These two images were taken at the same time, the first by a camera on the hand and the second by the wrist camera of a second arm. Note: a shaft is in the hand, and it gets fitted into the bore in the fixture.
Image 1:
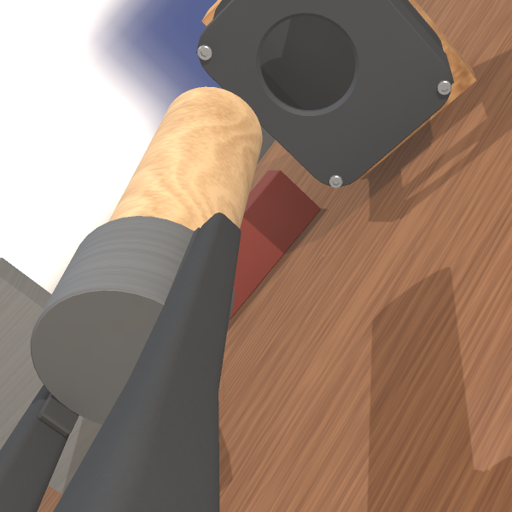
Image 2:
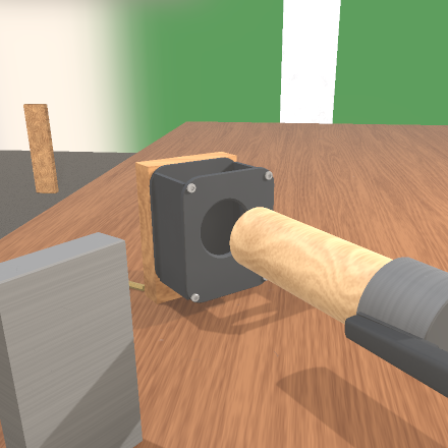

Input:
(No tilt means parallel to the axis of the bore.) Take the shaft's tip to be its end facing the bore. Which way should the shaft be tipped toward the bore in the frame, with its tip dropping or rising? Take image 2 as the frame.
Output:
dropping
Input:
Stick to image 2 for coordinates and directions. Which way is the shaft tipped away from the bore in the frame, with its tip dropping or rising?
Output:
rising
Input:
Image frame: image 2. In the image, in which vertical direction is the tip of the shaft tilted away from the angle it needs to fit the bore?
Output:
Up
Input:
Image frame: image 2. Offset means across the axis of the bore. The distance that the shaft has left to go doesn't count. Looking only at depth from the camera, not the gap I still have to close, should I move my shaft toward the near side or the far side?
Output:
Toward the far side.
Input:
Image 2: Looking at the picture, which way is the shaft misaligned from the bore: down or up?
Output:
Up
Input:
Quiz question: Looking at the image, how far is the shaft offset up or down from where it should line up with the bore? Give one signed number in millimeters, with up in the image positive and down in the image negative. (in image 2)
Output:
+2 mm
